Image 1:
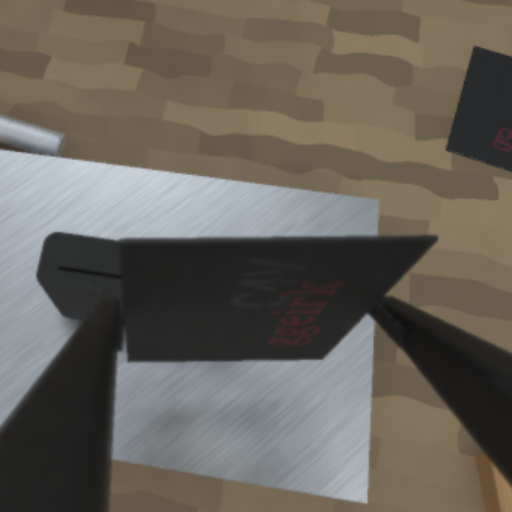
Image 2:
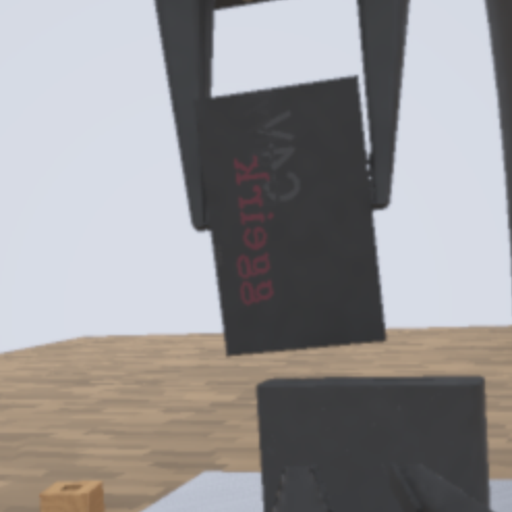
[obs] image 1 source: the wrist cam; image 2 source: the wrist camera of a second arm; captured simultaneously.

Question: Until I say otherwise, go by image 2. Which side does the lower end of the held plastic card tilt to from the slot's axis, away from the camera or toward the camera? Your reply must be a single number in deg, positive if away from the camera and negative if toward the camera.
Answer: +4
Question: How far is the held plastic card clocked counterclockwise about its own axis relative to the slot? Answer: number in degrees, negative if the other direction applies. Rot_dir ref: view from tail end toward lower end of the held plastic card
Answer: +10
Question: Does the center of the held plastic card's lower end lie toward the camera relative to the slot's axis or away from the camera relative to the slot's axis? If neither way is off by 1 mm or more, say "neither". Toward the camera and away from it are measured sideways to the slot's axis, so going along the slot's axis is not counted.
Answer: Away
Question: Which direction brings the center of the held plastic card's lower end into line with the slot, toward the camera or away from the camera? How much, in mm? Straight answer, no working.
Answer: Toward, 27 mm
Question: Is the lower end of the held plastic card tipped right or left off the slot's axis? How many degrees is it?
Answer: Right, 3°
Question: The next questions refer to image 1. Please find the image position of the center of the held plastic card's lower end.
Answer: (225,359)
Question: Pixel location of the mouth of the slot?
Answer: (146,280)
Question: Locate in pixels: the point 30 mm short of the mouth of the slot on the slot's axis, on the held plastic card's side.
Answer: (140,250)
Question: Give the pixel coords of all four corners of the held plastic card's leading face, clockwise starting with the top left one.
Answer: (132,359), (317,356), (317,360), (132,362)
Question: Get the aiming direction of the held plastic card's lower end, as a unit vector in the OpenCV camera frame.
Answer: [-0.01, 0.46, 0.89]
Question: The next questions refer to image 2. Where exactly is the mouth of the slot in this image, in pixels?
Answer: (370,379)
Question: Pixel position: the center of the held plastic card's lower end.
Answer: (305,349)
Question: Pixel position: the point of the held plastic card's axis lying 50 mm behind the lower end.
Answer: (287,199)
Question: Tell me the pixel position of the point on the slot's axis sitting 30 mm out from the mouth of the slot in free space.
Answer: (365,280)
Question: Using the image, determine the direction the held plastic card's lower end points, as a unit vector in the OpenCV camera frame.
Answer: [0.13, 0.98, 0.12]
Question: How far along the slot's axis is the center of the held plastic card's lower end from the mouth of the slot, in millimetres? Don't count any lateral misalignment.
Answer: 7 mm
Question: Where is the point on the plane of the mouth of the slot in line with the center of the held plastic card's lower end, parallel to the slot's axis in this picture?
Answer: (306,371)
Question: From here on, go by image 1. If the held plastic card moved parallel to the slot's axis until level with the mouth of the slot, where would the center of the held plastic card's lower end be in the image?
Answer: (223,364)
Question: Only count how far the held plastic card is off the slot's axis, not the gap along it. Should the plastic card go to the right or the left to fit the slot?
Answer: It should go to the left.
